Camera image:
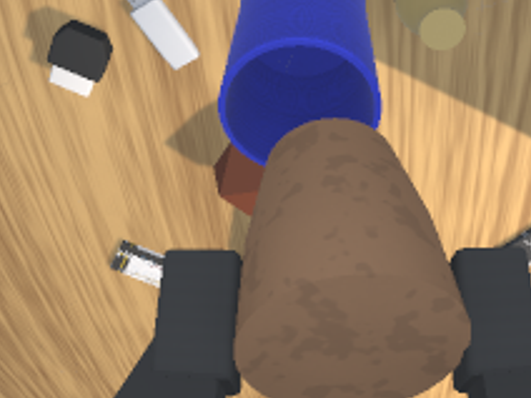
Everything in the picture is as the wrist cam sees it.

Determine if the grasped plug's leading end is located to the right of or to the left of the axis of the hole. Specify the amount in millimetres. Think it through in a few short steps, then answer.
Leading end at (331, 174), hole at (299, 111)
Gap along the axis ≈ 15.5 mm
Pushed straight in, it lands at (329, 118)
Its miss has a component of 29.5 px to the right
Scale that way ≈ 5.65 px/mm
Offset = 29.5 / 5.65 = 5.2 mm
Answer: right, 5.2 mm
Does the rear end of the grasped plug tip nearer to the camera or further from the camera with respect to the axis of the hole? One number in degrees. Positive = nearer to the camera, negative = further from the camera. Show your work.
If it were straight, the grasped plug would be seen about 40° from end-on
It's seen about 38° from end-on
Its rear end leans 40 - 38 = 2° nearer to the camera, so its leading end points further from the camera
Answer: +2
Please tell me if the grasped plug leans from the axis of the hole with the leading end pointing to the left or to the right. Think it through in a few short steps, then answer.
Leading end at (331, 174)
30 mm back along its center line: (350, 325)
If it were straight, that would be at (336, 331)
The difference has a component of 13.3 px to the right
At about 8.23 px/mm, that's 13.3 / 8.23 = 1.6 mm
Its rear end leans asin(1.6 / 30) = 3° that way, so its leading end points to the left
Answer: left
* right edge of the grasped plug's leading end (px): (396, 171)
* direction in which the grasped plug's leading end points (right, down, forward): [-0.05, -0.56, 0.82]
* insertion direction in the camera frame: [0.00, -0.60, 0.80]
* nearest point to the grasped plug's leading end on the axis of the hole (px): (298, 167)
